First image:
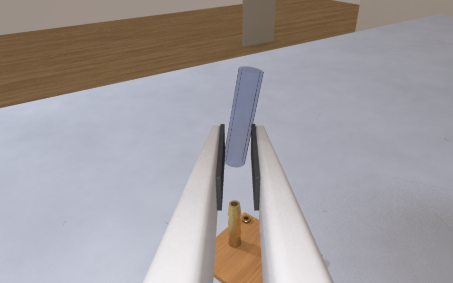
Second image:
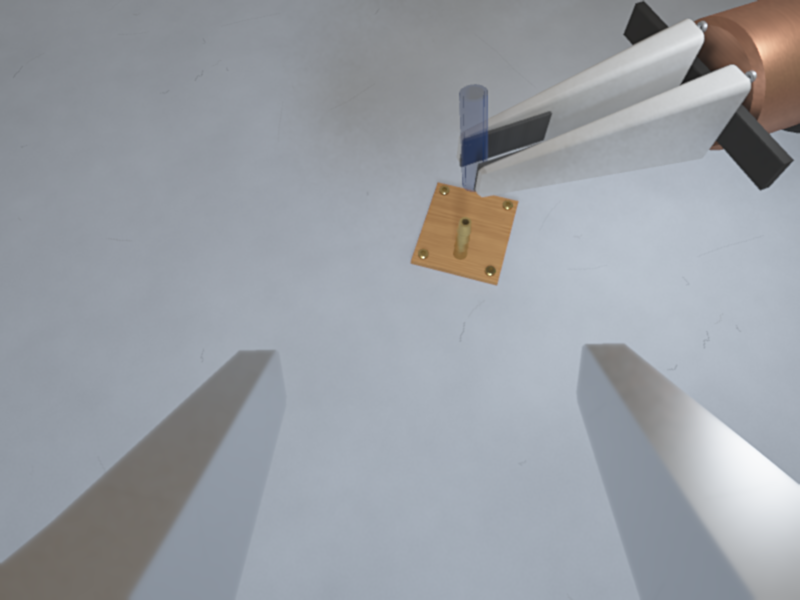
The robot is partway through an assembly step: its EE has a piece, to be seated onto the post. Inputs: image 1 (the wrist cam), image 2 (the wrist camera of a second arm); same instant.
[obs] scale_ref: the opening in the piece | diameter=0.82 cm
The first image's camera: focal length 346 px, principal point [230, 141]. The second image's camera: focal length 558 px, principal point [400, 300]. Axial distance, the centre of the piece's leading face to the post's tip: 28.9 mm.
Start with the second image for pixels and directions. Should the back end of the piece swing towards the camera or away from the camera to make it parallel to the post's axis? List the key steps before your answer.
If it were straight, the piece would be seen about 39° from end-on
It's seen about 46° from end-on
Its back end leans 46 - 39 = 7° away from the camera, so its lower end points towards the camera
So: towards
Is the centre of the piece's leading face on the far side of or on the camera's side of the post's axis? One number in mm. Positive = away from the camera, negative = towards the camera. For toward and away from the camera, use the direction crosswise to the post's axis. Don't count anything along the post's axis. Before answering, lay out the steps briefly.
The second image: lower end at [474, 183], post at [465, 221]
The first image: lower end at [233, 161], post at [234, 203]
Let g be the gap along the axis, d the offset away from the second image's camera, and s the offset to the right in the second image
s ≈ 1.2 mm
In the second image it looks 17.3 mm out along the axis: 0.58 g + 0.81 d = 17.3
In the first image it looks 20.8 mm out along the axis: 0.75 g - 0.37 d - 0.55 s = 20.8
Solving: g = 28.9 mm, d = 0.6 mm
So: 0.6
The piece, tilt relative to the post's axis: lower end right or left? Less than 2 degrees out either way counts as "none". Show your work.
Lower end at [474, 183]
30 mm back along its center line: [473, 129]
If it were straight, that would be at [482, 136]
The difference has a component of 9.8 px left
At about 2.49 px/mm, that's 9.8 / 2.49 = 3.9 mm
Its back end leans asin(3.9 / 30) = 7° that way, so its lower end points right
So: right
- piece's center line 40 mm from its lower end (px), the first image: [248, 85]
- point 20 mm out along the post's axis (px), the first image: [234, 174]
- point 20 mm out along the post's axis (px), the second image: [469, 196]
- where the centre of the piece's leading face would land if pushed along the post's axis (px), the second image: [468, 221]
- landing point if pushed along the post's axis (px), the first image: [234, 205]
